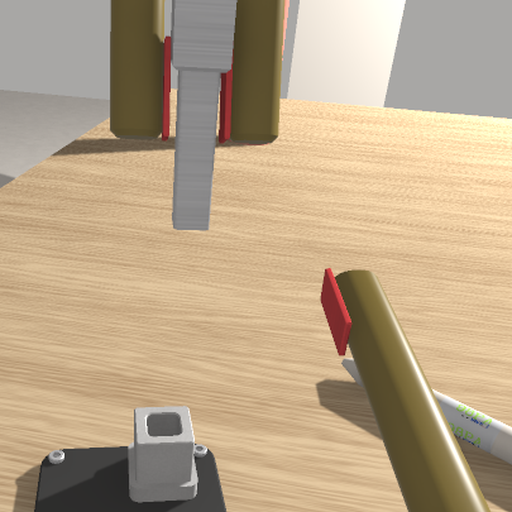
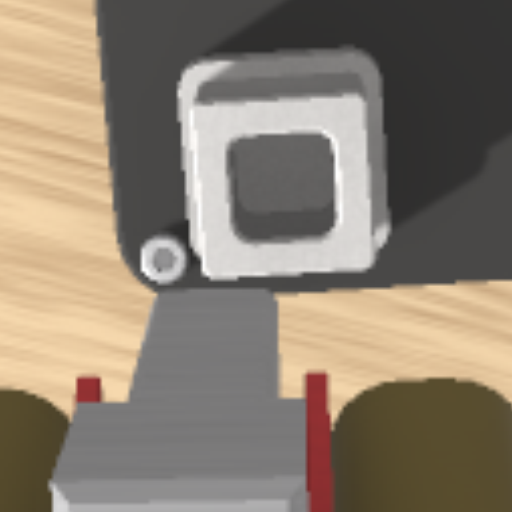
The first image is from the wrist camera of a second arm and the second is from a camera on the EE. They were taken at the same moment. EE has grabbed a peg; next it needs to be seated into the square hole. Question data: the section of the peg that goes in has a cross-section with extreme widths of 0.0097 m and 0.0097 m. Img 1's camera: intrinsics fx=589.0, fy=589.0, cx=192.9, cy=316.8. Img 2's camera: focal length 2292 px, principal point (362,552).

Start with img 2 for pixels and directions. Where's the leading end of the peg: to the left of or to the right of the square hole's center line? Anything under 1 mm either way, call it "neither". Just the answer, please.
left

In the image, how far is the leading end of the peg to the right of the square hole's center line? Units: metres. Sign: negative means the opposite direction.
-0.0050

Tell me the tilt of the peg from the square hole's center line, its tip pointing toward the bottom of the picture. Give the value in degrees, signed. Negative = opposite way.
0

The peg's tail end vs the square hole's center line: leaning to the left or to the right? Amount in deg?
0°

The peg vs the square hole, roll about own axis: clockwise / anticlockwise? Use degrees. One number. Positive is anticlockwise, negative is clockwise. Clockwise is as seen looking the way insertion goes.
-3

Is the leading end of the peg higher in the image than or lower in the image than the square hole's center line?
lower

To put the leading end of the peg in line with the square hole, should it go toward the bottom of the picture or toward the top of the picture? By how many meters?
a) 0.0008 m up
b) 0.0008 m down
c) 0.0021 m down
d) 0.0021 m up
a

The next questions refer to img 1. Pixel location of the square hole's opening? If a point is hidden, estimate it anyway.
(163,423)

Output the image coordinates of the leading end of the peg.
(190,223)

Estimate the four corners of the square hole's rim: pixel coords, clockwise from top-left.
(146,413), (178,412), (181,434), (147,435)

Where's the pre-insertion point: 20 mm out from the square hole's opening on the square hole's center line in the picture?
(165,374)

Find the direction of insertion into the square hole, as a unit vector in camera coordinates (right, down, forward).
[-0.06, 0.87, 0.50]

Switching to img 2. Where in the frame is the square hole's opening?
(284,186)

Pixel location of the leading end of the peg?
(216,351)

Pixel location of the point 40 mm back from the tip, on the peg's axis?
(196,507)

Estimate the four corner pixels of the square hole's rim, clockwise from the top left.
(228,137), (332,130), (339,235), (236,241)

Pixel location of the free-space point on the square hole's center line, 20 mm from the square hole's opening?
(283,221)

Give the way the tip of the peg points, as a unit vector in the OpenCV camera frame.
[-0.03, -0.32, 0.95]

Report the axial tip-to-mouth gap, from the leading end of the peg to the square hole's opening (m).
0.0700 m

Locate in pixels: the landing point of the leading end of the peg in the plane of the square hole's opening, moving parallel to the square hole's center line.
(236,194)

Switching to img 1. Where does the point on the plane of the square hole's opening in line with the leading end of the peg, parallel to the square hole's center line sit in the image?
(178,422)
